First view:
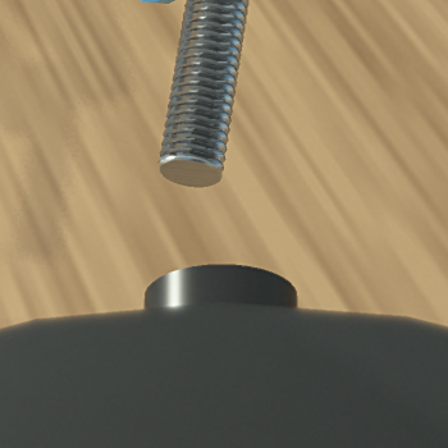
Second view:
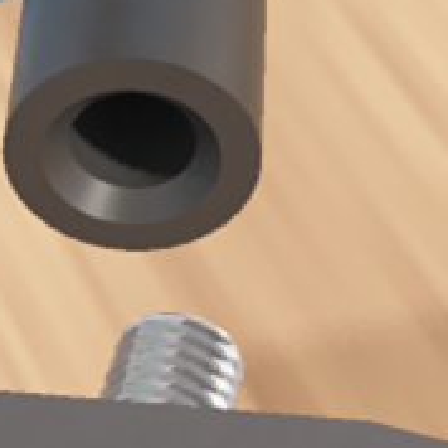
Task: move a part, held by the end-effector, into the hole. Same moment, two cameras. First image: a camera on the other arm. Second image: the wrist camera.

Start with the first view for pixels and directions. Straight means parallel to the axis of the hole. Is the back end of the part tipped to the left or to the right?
right
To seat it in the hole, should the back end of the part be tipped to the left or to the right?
left
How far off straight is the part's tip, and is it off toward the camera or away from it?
6°, away from the camera
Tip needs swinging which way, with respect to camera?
Toward the camera.
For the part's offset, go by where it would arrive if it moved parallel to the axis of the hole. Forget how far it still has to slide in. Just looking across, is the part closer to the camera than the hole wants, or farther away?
farther away
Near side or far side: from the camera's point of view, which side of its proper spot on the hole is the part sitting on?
Far side
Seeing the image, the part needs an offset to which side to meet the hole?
The right
